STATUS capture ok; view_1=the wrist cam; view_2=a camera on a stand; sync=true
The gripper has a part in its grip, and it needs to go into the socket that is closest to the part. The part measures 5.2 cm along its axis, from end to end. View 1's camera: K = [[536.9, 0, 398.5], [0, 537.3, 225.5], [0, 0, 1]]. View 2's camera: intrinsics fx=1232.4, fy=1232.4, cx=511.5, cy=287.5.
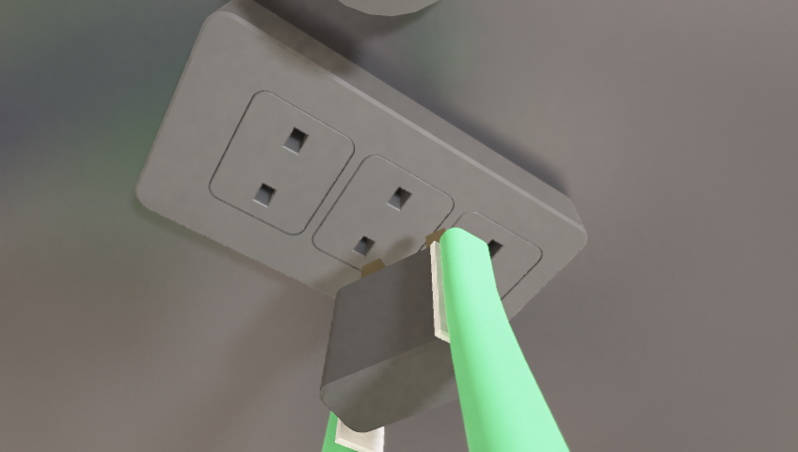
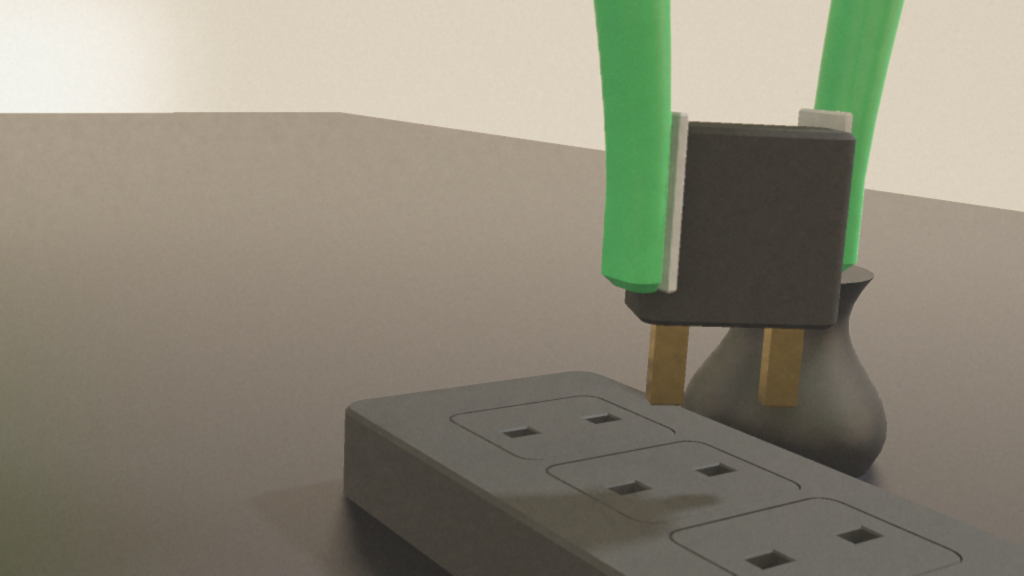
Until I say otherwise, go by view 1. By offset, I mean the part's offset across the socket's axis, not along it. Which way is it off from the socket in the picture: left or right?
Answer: Right
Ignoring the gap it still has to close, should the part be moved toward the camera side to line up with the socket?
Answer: No
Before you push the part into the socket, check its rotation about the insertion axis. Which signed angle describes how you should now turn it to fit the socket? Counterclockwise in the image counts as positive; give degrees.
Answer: +27°
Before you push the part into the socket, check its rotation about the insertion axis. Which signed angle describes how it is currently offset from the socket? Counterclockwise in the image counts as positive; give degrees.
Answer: -27°
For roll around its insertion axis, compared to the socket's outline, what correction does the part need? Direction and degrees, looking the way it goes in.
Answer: Counterclockwise 27°
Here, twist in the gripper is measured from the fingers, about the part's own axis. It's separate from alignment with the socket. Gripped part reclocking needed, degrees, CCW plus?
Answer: +27°
